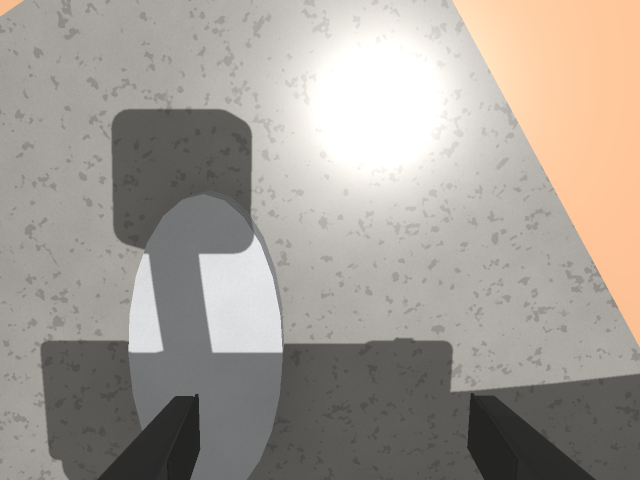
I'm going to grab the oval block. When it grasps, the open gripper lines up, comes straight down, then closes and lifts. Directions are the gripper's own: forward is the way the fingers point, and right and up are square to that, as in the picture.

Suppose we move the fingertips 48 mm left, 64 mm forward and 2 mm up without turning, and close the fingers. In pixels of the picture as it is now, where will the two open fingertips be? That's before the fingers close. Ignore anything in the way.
(105, 335) and (299, 335)

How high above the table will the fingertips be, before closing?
8 mm

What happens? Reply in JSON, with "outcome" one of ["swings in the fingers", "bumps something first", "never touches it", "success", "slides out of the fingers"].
{"outcome": "success"}

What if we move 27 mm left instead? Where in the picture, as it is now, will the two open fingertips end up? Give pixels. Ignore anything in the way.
(102, 422) and (374, 420)

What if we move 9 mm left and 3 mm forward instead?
(169, 416) and (434, 415)
